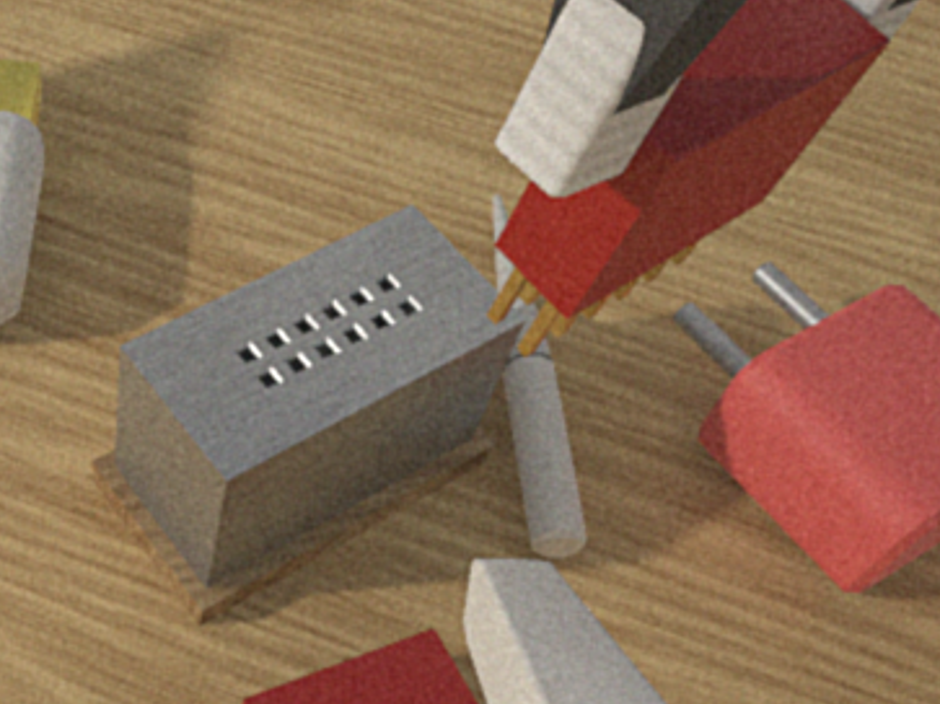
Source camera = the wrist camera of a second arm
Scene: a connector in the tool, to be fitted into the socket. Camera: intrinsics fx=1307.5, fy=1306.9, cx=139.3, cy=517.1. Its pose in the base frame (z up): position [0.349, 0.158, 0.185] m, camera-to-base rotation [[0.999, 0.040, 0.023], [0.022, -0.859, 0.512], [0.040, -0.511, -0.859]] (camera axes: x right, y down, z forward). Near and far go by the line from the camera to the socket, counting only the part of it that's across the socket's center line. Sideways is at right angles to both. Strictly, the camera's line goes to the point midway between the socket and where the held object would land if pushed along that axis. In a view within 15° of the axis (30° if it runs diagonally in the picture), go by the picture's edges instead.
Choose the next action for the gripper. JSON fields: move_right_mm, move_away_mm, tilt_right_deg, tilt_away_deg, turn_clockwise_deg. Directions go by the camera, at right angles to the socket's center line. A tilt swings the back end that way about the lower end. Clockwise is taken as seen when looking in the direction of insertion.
{"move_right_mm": -28.8, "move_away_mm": 11.1, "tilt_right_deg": -5, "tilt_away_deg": 1, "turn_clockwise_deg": 3}

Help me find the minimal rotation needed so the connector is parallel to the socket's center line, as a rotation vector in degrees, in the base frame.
[-3, -5, 0]

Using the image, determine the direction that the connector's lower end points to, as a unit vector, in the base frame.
[-0.08, 0.04, -1.00]

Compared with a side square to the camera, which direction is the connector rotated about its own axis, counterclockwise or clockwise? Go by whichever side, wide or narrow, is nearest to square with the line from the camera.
Clockwise

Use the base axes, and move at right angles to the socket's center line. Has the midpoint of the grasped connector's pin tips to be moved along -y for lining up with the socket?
No

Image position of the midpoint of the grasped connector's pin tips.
[588, 287]

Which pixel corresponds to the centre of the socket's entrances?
[329, 329]

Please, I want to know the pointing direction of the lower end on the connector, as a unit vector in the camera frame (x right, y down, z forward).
[-0.12, 0.47, 0.88]

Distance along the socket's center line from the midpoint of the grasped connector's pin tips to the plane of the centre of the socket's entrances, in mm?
34.7 mm

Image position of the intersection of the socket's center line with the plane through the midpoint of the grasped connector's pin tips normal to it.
[376, 149]

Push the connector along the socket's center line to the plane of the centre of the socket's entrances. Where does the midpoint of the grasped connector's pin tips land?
[503, 454]
